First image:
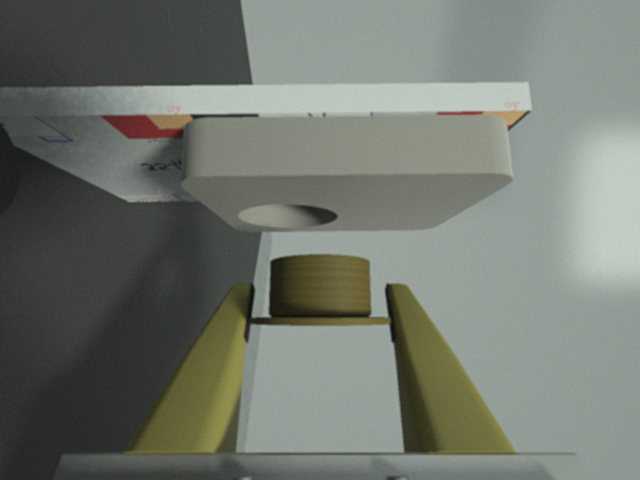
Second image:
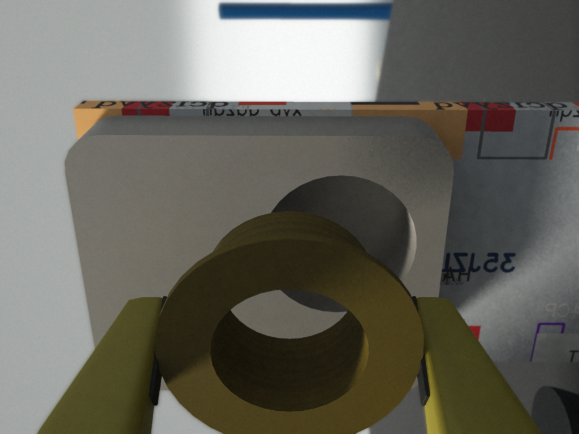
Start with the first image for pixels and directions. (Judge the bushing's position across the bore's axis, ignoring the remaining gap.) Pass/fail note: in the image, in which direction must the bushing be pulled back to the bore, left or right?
Left
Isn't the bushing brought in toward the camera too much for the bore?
Yes
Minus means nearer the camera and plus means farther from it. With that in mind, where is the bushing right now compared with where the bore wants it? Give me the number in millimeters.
-0.7 mm
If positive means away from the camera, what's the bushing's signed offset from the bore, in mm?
-0.7 mm
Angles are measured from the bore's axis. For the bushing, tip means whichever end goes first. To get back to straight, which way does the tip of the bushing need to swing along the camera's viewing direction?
Toward the camera
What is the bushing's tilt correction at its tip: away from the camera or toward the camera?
The tip needs 3.1° toward the camera.
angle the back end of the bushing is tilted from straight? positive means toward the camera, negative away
+3.1°
